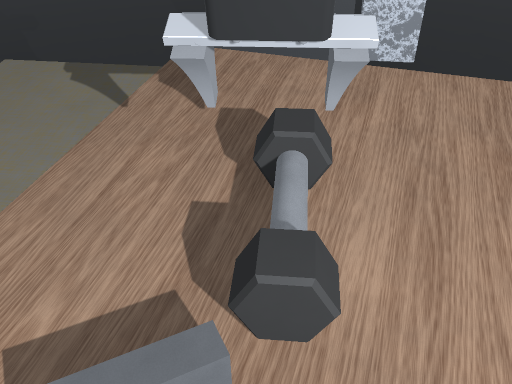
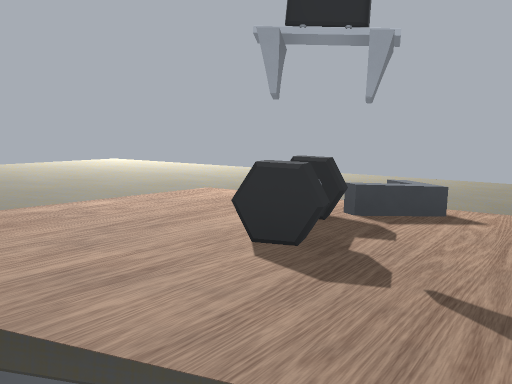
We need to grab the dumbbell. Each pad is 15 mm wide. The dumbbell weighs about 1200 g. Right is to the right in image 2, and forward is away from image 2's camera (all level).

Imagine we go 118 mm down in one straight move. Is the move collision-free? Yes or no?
No
